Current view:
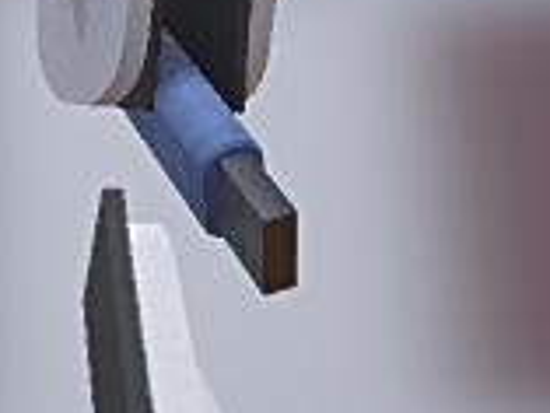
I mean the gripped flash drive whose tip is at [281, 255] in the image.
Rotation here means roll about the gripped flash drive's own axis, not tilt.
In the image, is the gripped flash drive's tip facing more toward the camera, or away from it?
toward
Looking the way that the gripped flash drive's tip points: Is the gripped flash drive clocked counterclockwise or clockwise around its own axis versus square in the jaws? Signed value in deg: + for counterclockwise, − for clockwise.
-25
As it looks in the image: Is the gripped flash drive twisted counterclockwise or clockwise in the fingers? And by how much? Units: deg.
counterclockwise, 25 degrees
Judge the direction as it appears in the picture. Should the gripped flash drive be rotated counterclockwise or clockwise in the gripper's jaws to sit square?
clockwise
